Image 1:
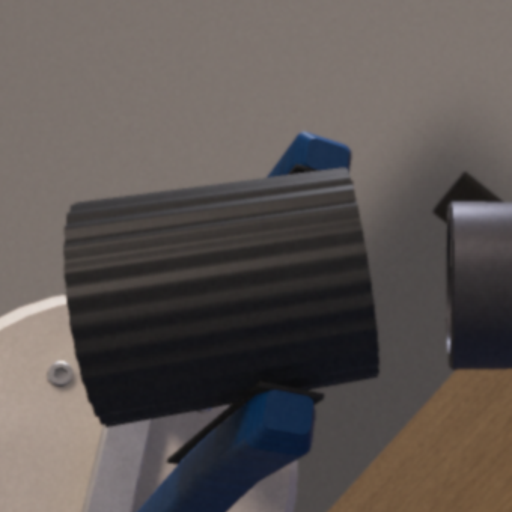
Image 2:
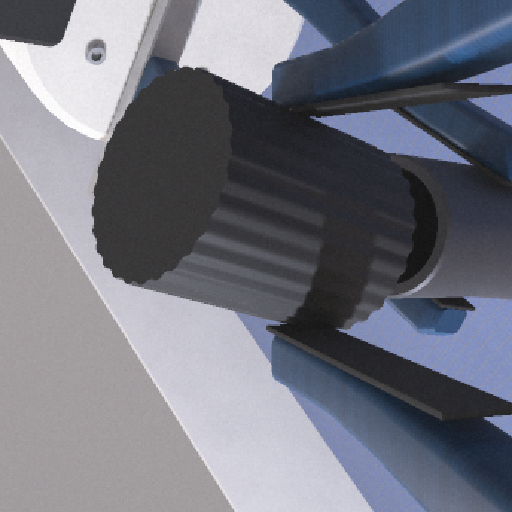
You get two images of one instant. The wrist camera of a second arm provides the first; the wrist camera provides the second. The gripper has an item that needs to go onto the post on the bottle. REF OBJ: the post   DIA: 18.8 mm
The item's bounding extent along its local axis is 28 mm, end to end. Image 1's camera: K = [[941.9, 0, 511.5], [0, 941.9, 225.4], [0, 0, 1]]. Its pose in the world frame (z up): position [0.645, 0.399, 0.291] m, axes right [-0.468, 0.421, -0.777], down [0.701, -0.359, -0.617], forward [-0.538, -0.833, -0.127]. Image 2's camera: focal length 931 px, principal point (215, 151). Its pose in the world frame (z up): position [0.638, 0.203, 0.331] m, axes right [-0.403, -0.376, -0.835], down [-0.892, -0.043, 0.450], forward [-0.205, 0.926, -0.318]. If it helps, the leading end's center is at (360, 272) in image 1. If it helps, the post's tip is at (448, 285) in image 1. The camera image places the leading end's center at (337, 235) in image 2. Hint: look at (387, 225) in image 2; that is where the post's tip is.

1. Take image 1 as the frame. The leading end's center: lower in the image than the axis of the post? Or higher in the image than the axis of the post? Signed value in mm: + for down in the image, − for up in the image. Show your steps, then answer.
Leading end at (360, 272), post at (448, 285)
Gap along the axis ≈ 9.8 mm
Pushed straight on, it lands at (448, 271)
Its miss has a component of 13.8 px up in the image
Scale that way ≈ 8.88 px/mm
Offset = 13.8 / 8.88 = 1.6 mm
Answer: -1.6

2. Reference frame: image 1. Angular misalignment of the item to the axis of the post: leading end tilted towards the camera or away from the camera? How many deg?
8° away

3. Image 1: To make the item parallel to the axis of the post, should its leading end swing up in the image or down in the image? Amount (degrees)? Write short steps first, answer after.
Leading end at (360, 272)
20 mm back along its center line: (174, 301)
If it were straight, that would be at (177, 273)
The difference has a component of 28.3 px down in the image
At about 9.22 px/mm, that's 28.3 / 9.22 = 3.1 mm
Its back end leans asin(3.1 / 20) = 9° that way, so its leading end points up in the image
Answer: 9° down
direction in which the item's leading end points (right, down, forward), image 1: [0.96, -0.15, 0.24]
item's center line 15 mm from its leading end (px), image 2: (248, 204)
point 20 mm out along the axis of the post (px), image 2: (280, 217)
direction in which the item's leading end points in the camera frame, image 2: [0.75, 0.29, 0.59]
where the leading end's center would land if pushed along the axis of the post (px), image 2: (386, 238)
